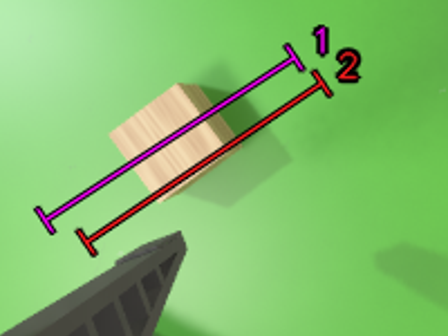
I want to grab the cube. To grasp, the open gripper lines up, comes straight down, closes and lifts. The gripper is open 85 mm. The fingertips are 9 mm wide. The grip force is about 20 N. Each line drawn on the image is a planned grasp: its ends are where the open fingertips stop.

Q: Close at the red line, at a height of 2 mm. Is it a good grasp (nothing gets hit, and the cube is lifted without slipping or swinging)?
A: Yes.
